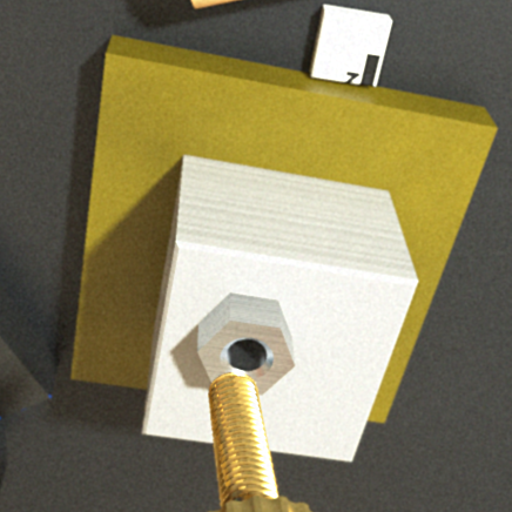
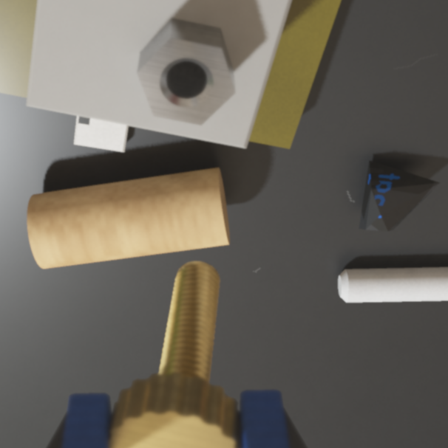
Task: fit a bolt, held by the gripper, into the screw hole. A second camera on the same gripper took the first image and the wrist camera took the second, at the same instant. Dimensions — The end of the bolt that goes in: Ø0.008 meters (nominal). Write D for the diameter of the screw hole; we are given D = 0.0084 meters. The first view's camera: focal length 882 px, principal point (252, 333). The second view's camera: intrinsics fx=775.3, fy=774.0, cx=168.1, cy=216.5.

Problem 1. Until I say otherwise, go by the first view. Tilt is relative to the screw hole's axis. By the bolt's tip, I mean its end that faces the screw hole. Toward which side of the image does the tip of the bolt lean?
Left
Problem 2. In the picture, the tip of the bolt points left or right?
left
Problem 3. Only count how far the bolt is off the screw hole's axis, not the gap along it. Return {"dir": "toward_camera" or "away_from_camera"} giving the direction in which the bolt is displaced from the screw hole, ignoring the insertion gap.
{"dir": "toward_camera"}
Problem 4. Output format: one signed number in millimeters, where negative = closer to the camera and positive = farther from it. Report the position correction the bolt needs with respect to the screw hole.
21
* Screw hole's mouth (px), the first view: (246, 359)
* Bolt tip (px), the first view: (232, 390)
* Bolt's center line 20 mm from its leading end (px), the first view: (246, 481)
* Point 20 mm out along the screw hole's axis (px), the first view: (248, 424)
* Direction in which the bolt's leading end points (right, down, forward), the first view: [-0.12, -0.58, 0.81]
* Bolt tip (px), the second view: (198, 277)
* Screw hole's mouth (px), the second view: (186, 83)
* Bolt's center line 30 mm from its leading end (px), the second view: (179, 406)
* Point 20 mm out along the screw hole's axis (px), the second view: (185, 132)
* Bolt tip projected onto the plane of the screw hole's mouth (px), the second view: (198, 171)
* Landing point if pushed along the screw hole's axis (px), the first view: (231, 271)
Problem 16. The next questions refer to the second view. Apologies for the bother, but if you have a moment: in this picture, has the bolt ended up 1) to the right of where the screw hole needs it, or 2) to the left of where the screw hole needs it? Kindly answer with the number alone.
1
